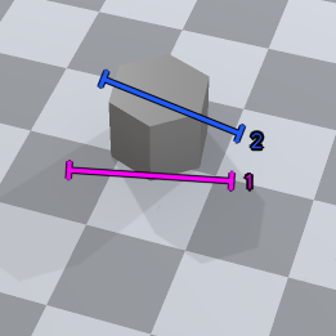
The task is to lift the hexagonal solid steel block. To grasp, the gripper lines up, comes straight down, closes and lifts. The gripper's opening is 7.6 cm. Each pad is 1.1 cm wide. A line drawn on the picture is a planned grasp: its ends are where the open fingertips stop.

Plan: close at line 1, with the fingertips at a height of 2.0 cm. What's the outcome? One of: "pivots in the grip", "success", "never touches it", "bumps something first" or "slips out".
never touches it
